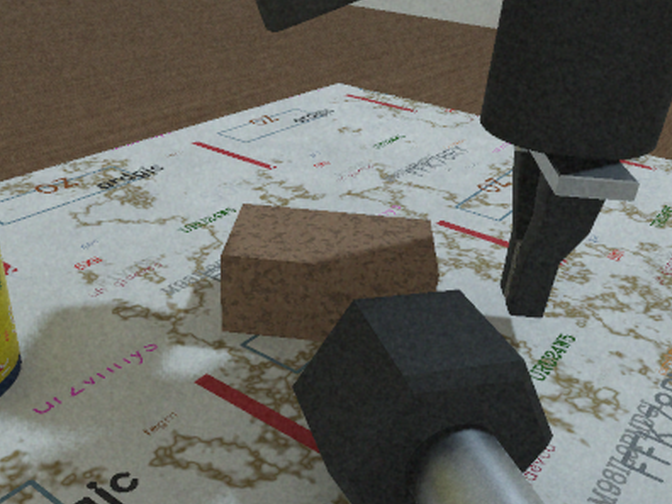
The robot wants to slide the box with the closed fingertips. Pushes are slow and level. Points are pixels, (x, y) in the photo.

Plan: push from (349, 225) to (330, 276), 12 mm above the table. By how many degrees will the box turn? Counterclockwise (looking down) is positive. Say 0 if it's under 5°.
0
